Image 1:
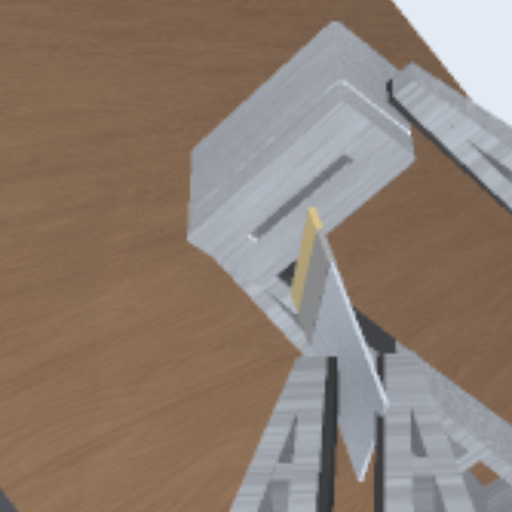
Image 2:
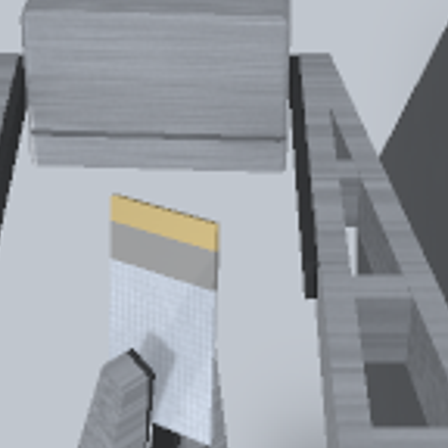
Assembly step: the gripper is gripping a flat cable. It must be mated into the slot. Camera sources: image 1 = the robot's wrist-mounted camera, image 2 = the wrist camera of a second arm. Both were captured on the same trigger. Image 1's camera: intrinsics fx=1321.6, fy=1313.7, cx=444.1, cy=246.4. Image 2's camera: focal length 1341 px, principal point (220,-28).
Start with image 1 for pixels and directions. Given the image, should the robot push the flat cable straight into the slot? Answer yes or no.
No. Swing the flat cable's rear end 14 deg left and 14 deg to the near side, pivoting on its tip. Twist it 37 deg clockwise, as seen from its rear end. Then slide it straight in.
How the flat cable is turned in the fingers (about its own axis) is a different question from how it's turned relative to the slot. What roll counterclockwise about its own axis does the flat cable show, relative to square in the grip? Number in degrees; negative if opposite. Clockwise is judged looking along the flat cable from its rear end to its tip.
-13
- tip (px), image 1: (301,252)
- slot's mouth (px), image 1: (299,199)
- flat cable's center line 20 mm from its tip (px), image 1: (342,362)
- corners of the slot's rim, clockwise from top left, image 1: (249,235), (343,155), (351,161), (257,241)
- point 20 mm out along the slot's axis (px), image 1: (303,285)
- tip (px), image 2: (163,208)
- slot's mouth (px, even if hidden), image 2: (162,137)
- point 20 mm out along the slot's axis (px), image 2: (164,248)
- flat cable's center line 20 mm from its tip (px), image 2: (160,337)
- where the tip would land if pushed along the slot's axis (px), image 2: (162,137)
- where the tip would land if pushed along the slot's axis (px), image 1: (299,199)
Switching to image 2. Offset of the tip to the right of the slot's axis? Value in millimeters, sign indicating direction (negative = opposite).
0
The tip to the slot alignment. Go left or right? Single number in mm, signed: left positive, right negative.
0
